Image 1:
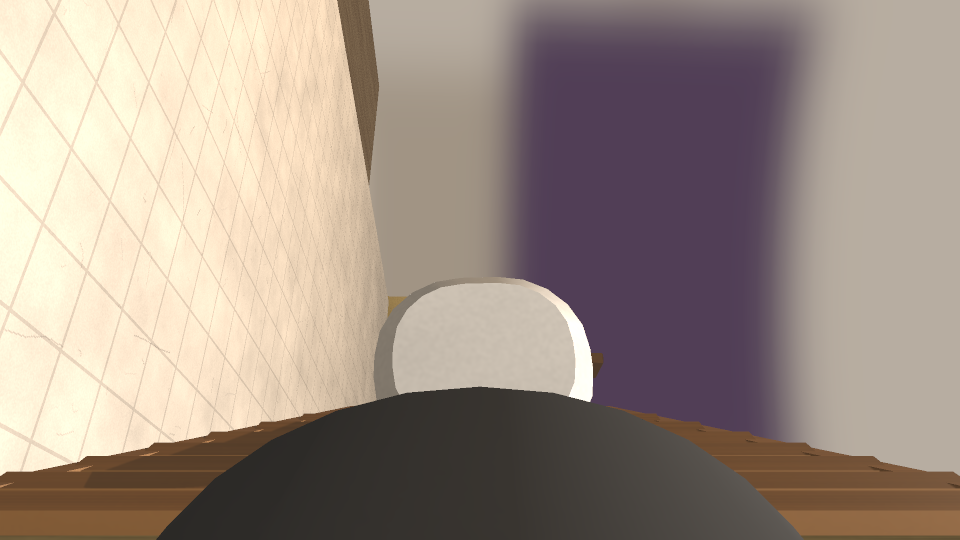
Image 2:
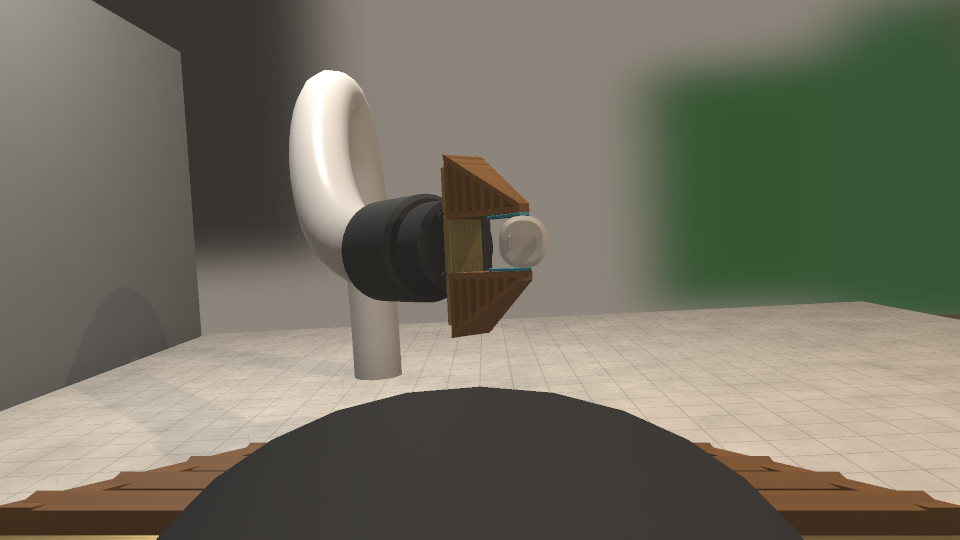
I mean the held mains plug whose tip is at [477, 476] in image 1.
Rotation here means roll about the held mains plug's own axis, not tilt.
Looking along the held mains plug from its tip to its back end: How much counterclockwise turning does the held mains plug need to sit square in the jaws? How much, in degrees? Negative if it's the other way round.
+2
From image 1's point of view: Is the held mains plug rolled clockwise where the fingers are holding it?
No
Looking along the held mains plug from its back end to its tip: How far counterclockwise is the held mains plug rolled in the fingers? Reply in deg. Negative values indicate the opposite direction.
+2
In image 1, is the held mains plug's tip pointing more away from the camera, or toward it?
Away
